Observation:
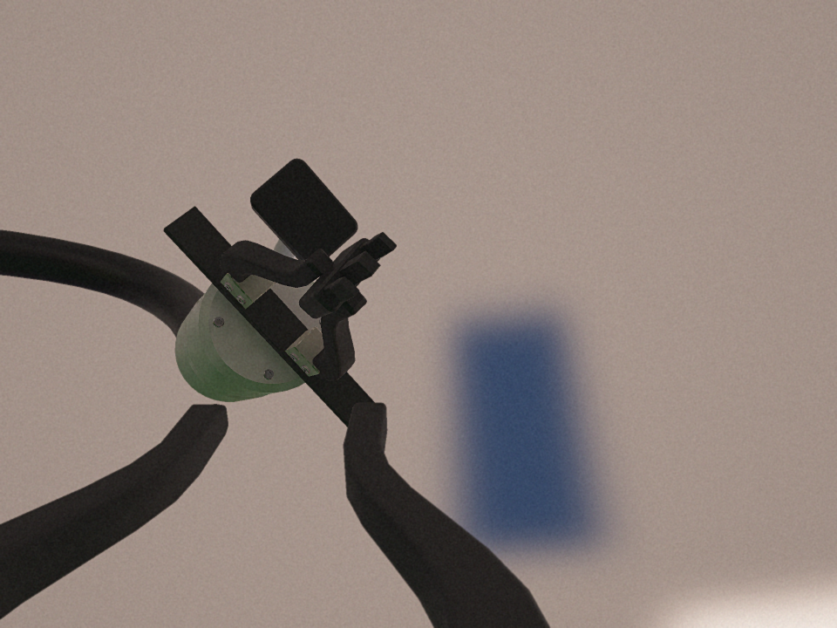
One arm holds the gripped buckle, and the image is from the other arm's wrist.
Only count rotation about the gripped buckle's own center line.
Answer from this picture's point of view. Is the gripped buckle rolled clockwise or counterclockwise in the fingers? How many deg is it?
counterclockwise, 7°

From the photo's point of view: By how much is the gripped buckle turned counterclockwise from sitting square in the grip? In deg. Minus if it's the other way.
7
